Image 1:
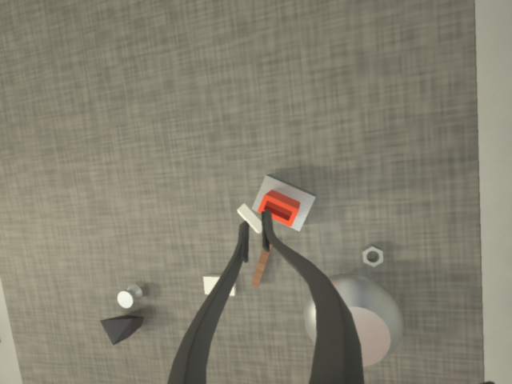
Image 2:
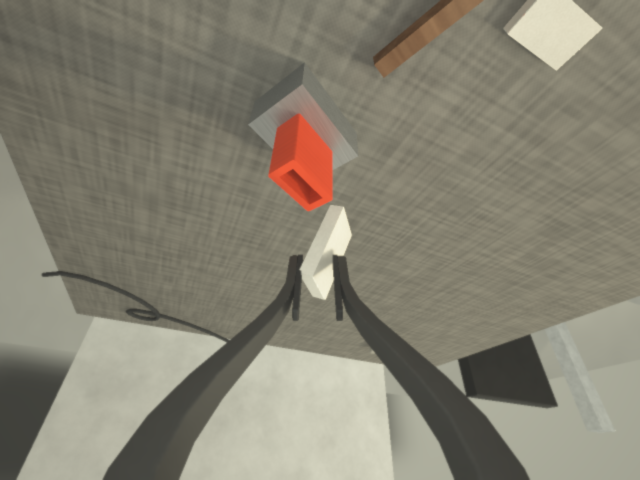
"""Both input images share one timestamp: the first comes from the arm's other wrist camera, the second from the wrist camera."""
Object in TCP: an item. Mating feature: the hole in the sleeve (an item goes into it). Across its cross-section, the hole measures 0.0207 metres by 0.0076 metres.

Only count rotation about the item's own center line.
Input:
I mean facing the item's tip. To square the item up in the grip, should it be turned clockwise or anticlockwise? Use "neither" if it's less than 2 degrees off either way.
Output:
Anticlockwise
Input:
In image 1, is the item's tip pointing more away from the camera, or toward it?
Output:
Away
